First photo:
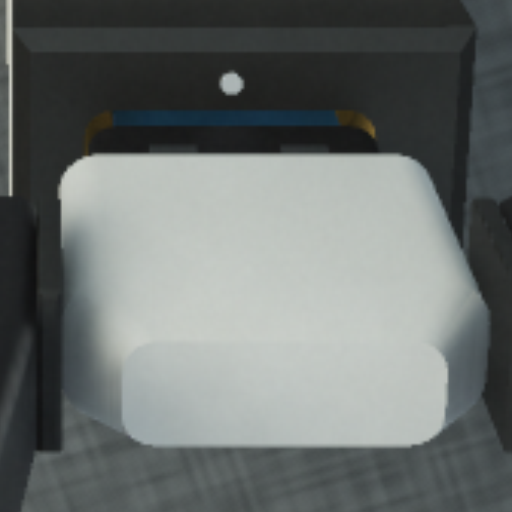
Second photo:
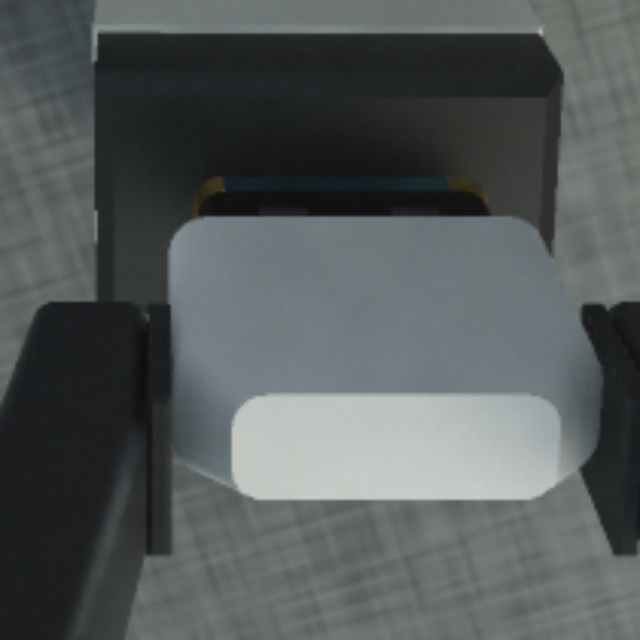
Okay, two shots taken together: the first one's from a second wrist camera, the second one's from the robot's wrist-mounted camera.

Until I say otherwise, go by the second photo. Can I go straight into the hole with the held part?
Yes. It's lined up and straight, so push it straight in.
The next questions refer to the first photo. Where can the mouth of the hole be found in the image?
(229, 146)
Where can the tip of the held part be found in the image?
(232, 158)
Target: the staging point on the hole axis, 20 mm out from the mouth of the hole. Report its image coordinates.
(252, 245)
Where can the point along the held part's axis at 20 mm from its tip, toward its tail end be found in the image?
(254, 260)
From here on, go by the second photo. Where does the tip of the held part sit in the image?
(343, 223)
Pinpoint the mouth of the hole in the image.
(340, 212)
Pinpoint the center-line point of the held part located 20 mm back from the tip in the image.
(365, 320)
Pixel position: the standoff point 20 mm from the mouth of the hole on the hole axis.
(361, 305)
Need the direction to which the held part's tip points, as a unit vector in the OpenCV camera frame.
[0.00, -0.27, 0.96]
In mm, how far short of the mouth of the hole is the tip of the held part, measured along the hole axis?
3 mm
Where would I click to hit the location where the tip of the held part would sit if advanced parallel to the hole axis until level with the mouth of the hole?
(340, 212)
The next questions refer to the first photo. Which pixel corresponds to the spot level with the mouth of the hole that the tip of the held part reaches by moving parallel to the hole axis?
(229, 146)
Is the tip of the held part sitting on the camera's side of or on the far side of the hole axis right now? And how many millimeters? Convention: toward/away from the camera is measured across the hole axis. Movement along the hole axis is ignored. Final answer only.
0 mm
